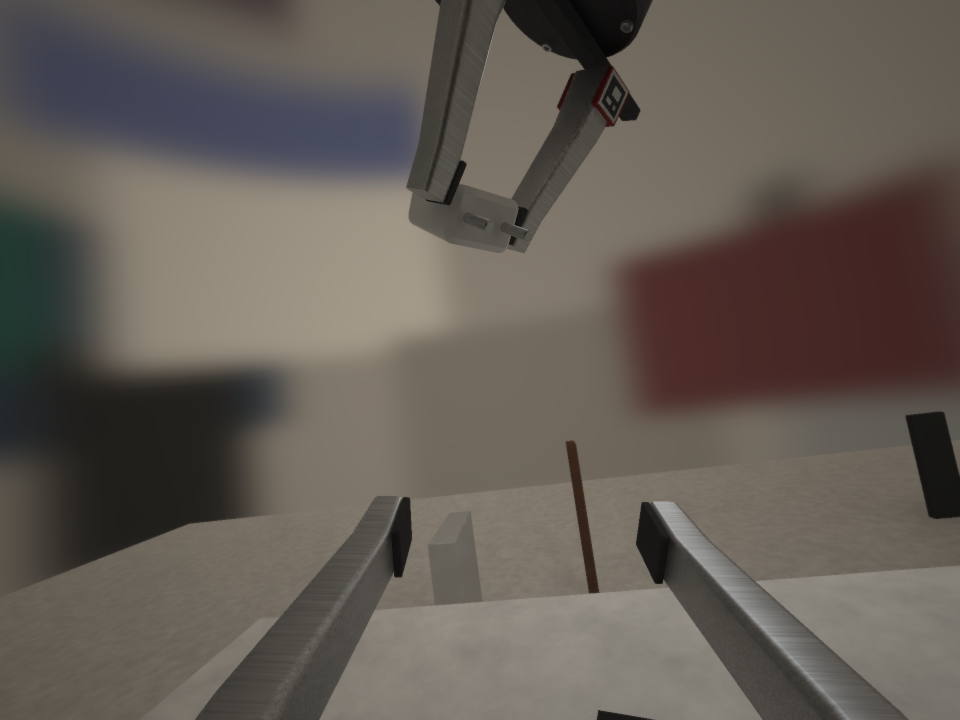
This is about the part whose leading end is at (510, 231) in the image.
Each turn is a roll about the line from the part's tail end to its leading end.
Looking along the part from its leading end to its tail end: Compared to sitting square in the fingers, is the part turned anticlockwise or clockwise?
Anticlockwise
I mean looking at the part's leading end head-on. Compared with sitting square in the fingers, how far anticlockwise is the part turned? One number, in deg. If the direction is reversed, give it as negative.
14.6
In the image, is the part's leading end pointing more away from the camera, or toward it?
Toward
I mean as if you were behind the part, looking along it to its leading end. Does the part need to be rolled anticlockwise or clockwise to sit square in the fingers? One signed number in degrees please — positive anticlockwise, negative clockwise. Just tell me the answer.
14.6
